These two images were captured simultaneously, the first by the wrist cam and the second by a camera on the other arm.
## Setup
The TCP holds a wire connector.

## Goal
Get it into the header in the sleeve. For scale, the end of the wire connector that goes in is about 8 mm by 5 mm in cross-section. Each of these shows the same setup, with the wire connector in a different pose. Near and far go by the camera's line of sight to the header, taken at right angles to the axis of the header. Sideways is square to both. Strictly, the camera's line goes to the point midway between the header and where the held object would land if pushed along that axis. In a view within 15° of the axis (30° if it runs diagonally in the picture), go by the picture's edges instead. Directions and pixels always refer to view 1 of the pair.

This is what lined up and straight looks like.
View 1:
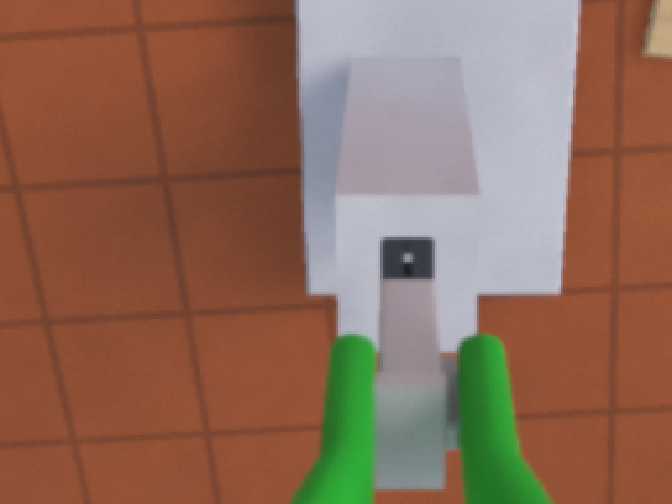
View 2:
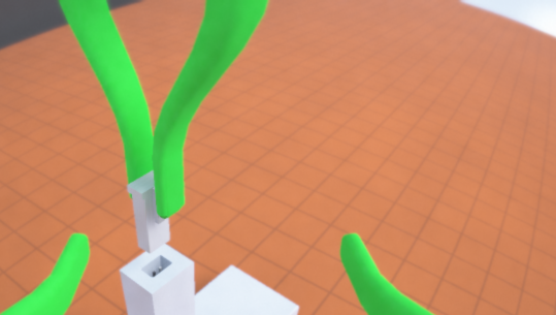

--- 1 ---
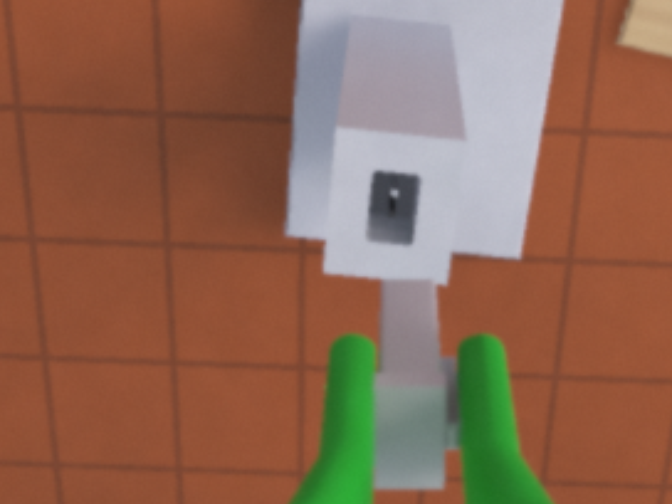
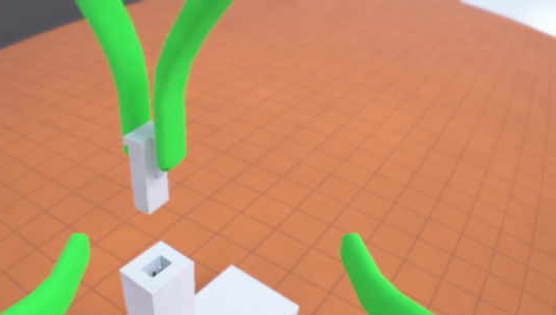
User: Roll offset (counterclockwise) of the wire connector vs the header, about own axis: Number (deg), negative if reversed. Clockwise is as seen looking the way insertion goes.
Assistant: 6

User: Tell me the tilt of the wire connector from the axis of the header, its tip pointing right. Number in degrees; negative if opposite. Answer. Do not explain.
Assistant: 0

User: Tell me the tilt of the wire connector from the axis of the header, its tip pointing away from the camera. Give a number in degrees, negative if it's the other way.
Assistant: 0

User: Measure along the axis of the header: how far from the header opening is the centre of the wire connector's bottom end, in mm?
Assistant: 24.1 mm

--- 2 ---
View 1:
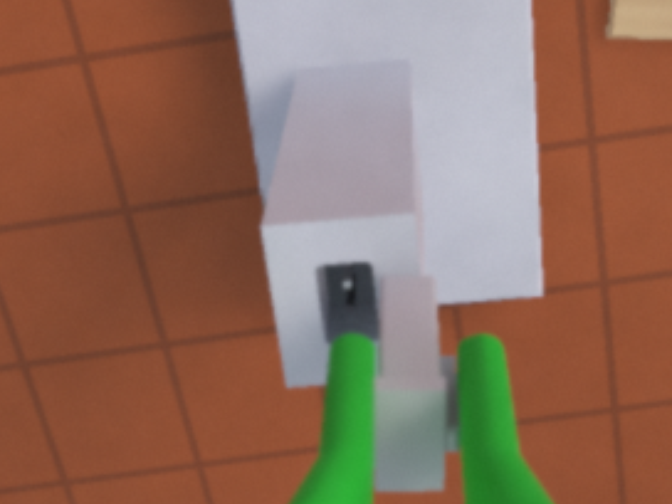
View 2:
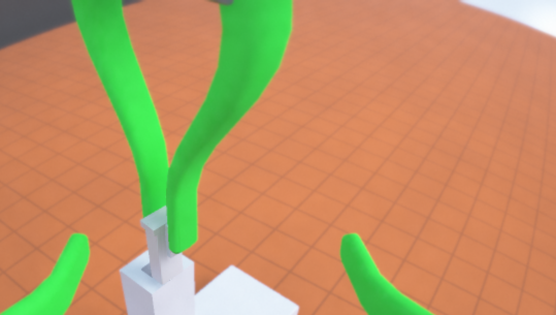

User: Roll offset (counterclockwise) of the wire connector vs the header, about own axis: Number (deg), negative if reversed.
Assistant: -5

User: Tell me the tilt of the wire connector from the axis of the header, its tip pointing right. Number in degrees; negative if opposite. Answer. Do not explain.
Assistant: 0

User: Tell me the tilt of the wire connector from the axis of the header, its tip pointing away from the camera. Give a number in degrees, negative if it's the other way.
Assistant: -1

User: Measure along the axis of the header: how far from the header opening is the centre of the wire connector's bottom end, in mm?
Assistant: 1.2 mm

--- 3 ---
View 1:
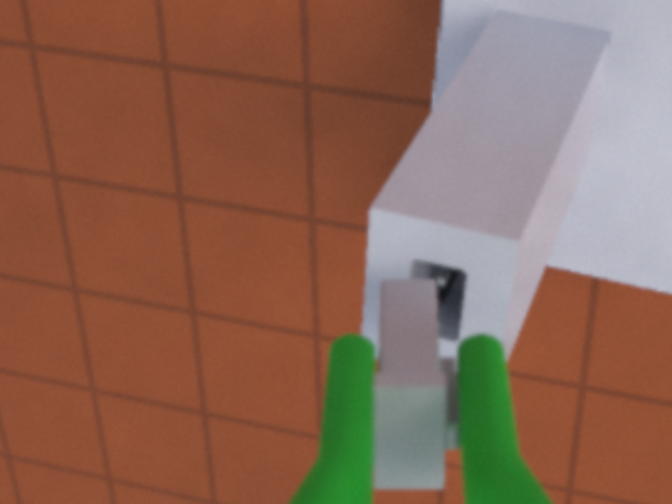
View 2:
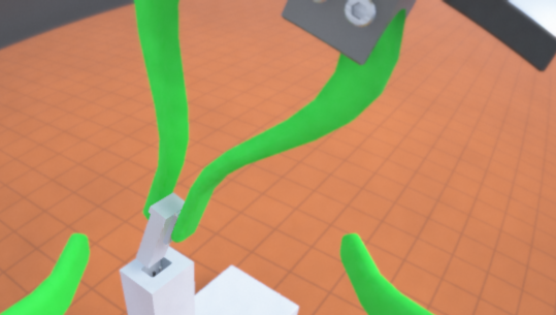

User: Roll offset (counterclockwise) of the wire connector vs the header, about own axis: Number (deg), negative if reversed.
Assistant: 6

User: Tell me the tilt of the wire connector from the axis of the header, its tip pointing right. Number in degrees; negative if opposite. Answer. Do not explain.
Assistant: -13

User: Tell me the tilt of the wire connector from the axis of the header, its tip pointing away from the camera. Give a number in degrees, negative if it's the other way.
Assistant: 14

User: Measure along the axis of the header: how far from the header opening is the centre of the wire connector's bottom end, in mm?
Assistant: 2.7 mm
